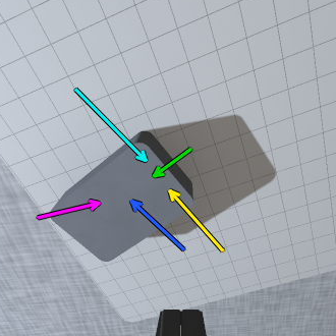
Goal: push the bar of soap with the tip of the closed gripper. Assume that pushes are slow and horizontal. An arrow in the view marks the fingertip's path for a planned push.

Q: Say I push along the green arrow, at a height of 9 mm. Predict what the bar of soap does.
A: It slides along with almost no turn.
